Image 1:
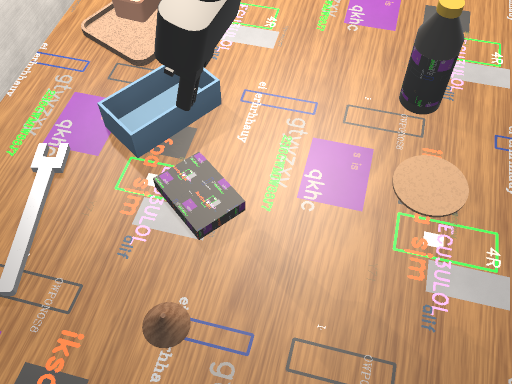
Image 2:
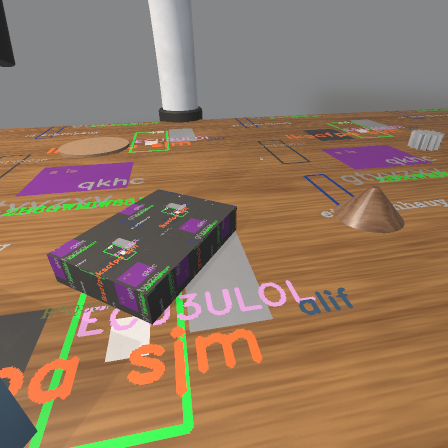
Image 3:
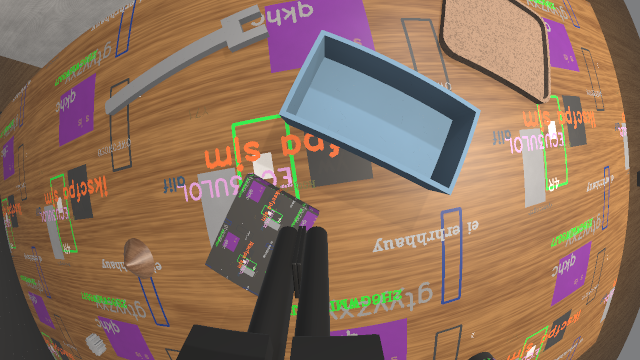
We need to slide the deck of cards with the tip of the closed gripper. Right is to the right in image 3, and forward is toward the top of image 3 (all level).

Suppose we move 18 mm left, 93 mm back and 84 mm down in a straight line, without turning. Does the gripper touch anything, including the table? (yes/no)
no
